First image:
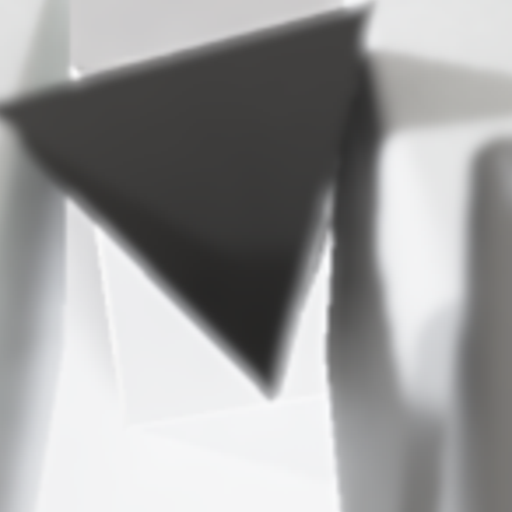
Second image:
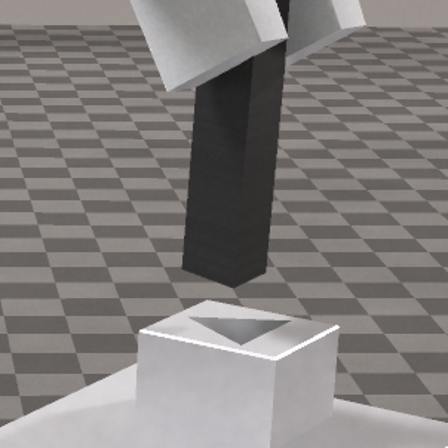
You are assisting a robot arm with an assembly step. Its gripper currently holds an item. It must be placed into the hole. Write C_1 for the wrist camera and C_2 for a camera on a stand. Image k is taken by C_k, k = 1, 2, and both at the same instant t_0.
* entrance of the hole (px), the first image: [260, 220]
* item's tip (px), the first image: [248, 271]
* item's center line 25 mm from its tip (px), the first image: [238, 245]
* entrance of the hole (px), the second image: [239, 327]
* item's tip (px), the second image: [226, 276]
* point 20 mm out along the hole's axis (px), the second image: [246, 216]
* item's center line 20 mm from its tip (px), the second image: [236, 164]
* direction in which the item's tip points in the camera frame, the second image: [-0.04, 0.94, 0.33]
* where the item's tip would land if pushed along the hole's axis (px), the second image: [224, 321]
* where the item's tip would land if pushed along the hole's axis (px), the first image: [245, 278]

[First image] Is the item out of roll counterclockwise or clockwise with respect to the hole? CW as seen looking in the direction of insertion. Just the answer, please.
counterclockwise

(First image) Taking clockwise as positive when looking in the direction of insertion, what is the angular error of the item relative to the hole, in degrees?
-6°

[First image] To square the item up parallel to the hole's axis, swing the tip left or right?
left

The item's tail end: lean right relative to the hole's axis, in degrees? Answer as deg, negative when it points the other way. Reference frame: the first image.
-3

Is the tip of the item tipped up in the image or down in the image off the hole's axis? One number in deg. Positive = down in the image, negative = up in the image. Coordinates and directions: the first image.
0

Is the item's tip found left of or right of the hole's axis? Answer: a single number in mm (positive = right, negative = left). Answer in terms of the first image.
-1

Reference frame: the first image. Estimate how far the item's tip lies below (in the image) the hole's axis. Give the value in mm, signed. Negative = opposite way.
4

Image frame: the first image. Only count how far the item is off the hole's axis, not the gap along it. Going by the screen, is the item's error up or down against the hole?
The error is down on the screen.

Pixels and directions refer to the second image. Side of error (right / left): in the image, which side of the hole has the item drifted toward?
Left

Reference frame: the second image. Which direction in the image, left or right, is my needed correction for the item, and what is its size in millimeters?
Right, 3 mm

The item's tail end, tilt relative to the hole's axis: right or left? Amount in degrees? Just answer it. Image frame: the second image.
1° right
